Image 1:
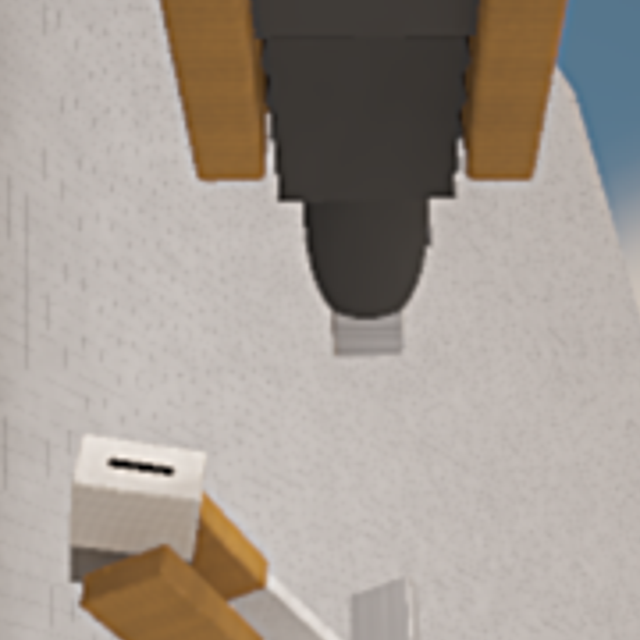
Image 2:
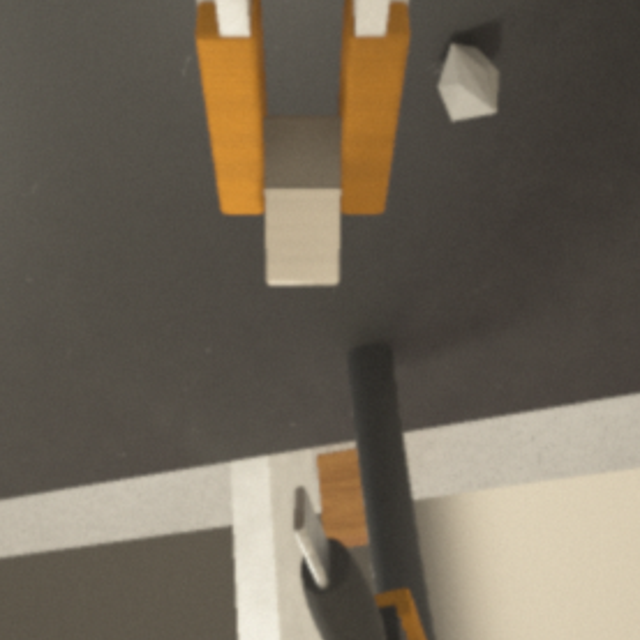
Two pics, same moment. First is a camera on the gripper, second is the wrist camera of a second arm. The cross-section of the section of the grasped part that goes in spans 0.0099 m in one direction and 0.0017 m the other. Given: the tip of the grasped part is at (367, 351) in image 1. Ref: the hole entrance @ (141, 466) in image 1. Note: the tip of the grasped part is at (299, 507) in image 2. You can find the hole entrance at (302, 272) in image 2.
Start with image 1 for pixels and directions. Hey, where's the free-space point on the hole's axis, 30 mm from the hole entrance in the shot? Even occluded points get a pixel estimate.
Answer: (155, 309)
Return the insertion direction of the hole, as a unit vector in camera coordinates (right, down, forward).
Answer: [-0.23, 0.66, 0.71]
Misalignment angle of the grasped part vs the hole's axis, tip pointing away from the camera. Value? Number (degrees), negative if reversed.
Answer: 19
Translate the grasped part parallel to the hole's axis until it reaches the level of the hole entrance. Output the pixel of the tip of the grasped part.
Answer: (329, 491)
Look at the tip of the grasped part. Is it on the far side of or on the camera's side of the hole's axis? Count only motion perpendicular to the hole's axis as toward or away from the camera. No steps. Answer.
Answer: far side
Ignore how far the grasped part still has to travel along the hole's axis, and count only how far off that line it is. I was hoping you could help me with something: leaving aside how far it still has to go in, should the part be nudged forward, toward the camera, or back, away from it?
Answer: forward
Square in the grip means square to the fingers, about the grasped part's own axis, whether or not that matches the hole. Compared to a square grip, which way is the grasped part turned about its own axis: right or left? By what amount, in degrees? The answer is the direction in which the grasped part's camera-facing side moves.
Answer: right, 1 deg
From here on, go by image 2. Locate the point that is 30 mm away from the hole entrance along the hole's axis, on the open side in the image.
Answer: (302, 433)
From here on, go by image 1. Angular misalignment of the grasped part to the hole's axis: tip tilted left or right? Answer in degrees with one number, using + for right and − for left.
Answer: 11
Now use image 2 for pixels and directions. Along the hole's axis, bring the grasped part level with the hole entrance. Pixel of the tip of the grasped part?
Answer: (298, 317)
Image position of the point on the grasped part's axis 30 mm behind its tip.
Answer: (352, 627)
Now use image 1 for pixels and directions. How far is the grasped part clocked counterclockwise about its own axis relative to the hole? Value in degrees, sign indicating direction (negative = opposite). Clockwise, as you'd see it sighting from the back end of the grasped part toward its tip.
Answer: 3
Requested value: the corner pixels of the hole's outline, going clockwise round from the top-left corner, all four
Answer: (109, 457), (174, 467), (173, 475), (107, 466)
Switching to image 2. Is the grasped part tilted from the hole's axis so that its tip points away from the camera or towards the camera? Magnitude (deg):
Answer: towards, 13 deg
